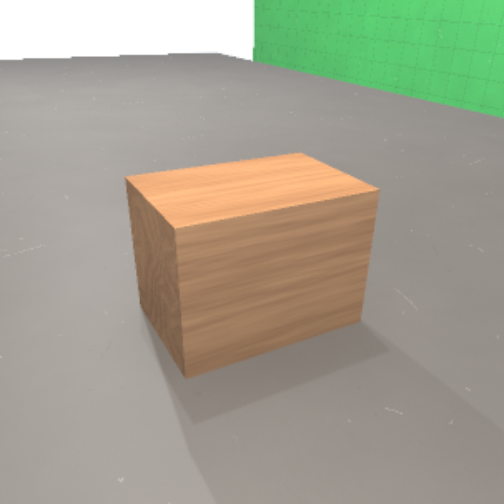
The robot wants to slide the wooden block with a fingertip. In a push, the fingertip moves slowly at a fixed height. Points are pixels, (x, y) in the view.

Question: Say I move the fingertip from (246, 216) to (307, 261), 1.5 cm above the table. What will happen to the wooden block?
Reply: It slides, and turns clockwise by about 35° (seen from above).
